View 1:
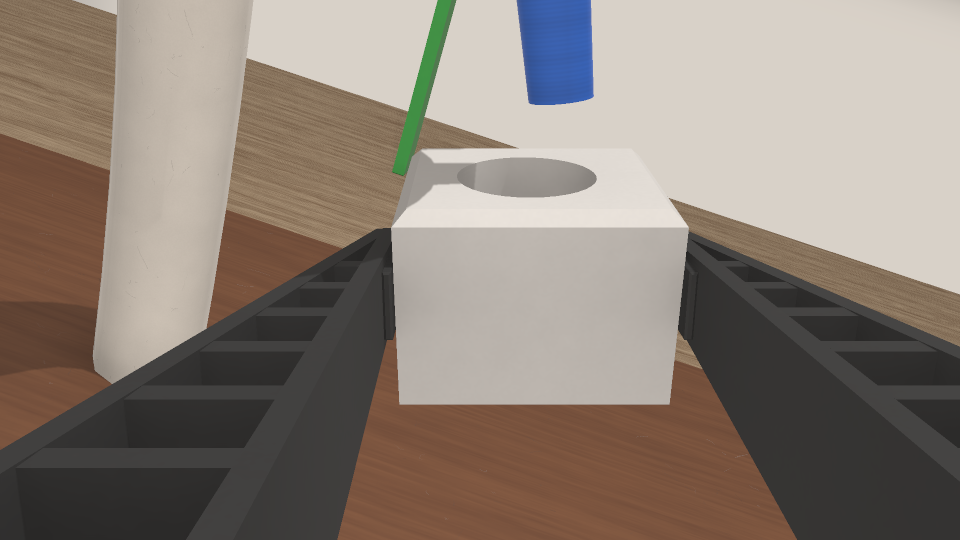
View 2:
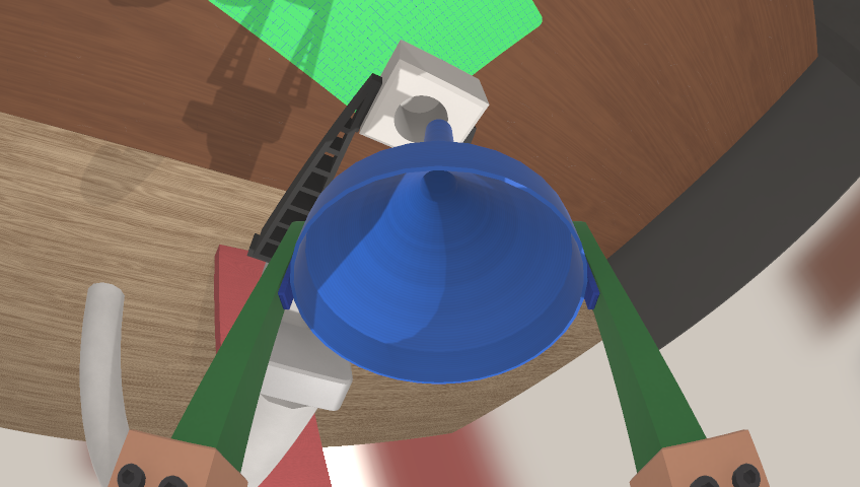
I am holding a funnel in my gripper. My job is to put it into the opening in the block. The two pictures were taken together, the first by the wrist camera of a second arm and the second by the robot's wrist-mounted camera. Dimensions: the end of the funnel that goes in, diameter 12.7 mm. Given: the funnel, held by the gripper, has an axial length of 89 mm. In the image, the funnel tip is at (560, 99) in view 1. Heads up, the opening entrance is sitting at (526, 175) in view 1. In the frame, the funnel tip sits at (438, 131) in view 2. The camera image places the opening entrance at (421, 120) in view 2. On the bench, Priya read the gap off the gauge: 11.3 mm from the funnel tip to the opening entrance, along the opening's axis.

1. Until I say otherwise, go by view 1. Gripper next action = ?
Swing the funnel's back end 6 deg to the right and 3 deg toward the viewer, pivoting on its tip. Move the funnel 5 mm to the left and 4 mm toward the viewer. Then slide it straight in.
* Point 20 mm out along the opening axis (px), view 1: (529, 45)
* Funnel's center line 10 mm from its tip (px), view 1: (556, 33)
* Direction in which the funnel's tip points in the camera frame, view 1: [0.11, 0.93, 0.34]
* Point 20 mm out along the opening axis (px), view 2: (422, 144)
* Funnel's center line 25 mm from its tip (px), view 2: (438, 160)
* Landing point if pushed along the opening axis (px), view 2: (436, 118)
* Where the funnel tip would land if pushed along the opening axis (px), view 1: (558, 169)
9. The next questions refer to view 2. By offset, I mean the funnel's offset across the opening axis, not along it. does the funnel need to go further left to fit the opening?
yes
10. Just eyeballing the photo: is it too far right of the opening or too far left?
It's too far right.
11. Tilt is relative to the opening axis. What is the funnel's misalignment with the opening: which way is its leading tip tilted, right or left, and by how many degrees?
Right, 3 degrees
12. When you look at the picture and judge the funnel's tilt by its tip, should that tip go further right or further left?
The tip should go further left.
